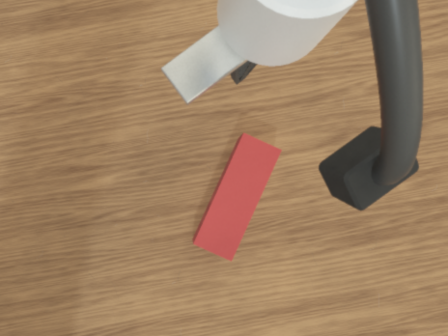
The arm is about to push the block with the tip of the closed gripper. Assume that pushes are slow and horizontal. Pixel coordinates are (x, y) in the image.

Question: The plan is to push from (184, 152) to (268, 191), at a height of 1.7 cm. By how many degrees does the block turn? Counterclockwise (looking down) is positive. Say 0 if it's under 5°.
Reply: -47
